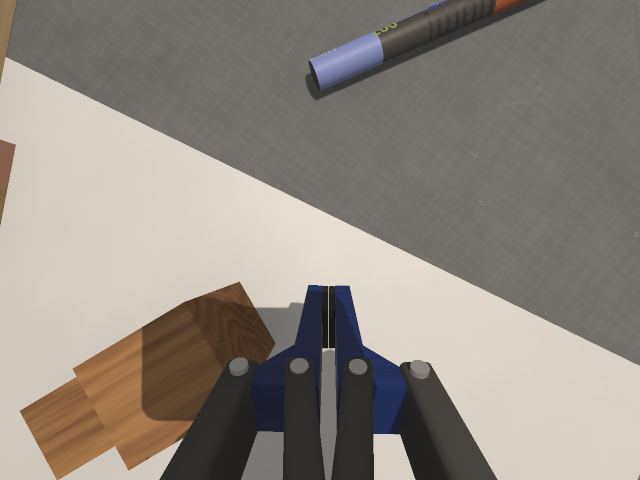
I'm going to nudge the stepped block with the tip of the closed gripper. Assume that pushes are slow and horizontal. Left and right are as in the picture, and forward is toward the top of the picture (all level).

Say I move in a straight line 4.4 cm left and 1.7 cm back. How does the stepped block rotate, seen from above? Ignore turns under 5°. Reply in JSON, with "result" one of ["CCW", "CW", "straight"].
{"result": "straight"}
